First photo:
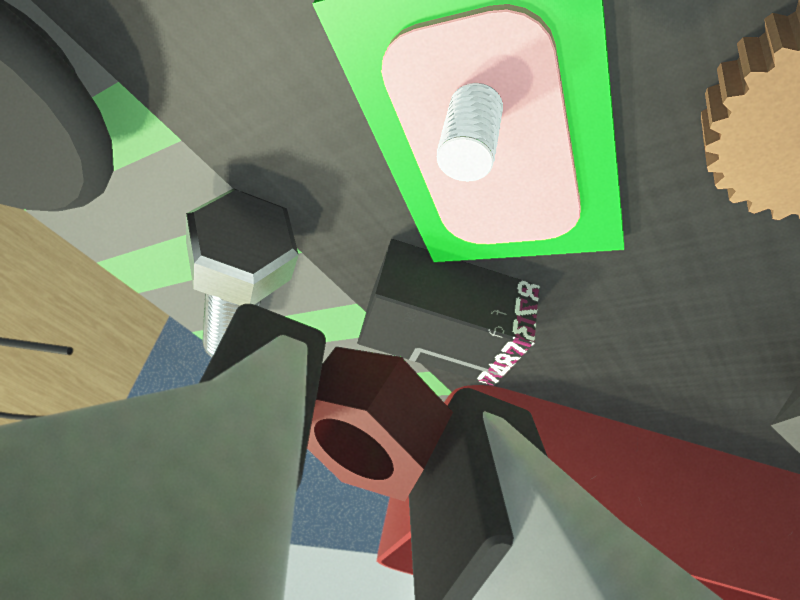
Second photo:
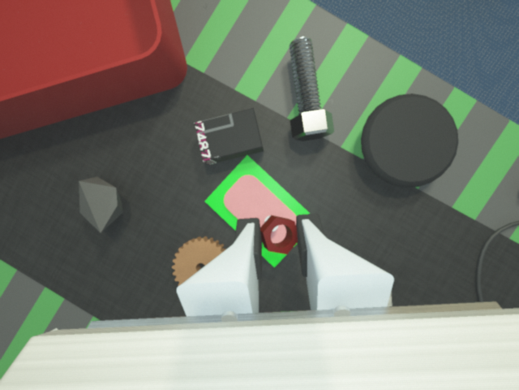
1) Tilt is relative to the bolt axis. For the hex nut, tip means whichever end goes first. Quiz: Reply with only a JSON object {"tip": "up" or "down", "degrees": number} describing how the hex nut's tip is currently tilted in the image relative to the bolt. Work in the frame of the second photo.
{"tip": "up", "degrees": 3}

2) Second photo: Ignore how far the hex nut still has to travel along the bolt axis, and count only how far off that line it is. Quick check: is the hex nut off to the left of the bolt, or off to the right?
It's off to the right.

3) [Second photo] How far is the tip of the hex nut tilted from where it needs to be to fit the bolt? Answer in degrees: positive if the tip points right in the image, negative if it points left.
-18°

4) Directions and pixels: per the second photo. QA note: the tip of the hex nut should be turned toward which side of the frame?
Right

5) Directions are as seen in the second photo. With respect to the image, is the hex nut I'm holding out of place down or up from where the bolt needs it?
up

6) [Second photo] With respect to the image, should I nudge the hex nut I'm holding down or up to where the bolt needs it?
down
